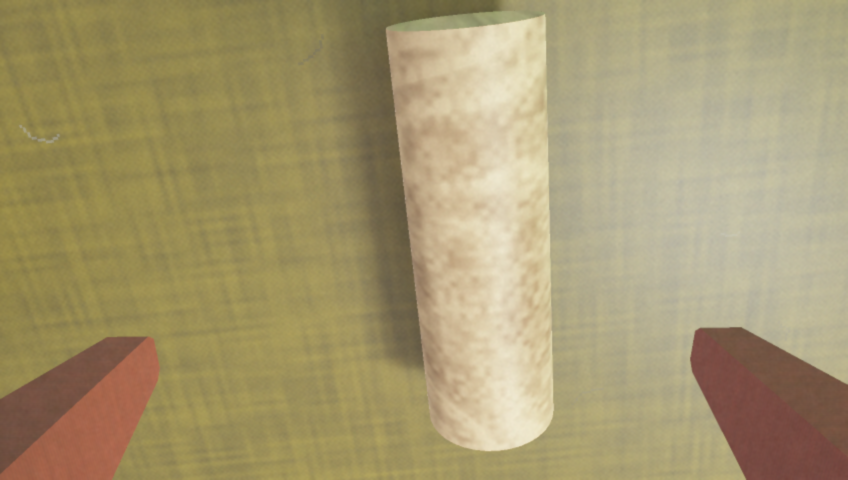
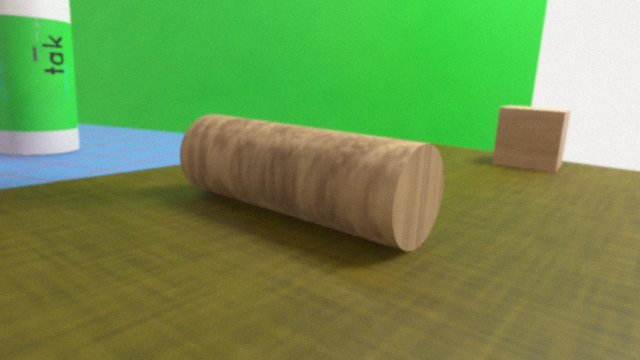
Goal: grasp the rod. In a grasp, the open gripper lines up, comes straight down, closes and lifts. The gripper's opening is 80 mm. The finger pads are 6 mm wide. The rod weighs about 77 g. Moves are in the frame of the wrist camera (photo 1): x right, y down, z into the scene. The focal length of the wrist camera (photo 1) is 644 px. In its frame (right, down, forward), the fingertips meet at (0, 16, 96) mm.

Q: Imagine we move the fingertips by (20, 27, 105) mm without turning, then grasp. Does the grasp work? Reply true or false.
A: true

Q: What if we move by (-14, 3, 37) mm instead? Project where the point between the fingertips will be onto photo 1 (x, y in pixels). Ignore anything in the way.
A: (357, 333)

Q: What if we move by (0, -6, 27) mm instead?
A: (424, 292)

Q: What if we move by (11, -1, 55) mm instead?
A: (470, 304)

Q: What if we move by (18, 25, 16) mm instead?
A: (528, 474)

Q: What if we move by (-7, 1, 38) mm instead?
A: (390, 324)

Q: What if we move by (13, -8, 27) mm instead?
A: (493, 283)

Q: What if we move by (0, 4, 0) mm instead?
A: (424, 375)

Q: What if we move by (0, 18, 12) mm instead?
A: (424, 445)
